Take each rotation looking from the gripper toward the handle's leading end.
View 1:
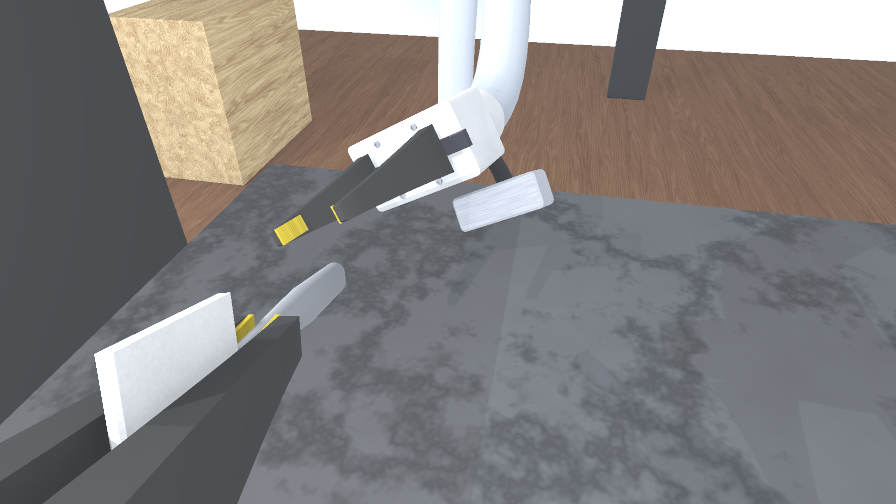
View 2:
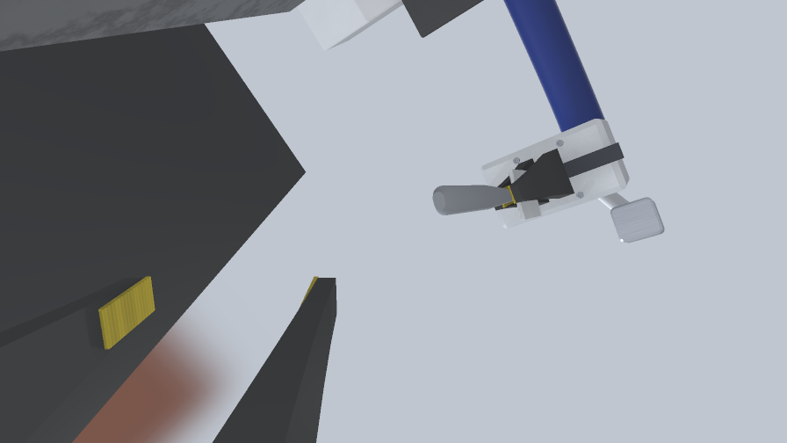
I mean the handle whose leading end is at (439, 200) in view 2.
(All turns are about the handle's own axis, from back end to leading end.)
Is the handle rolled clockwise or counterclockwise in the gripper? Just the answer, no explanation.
Counterclockwise
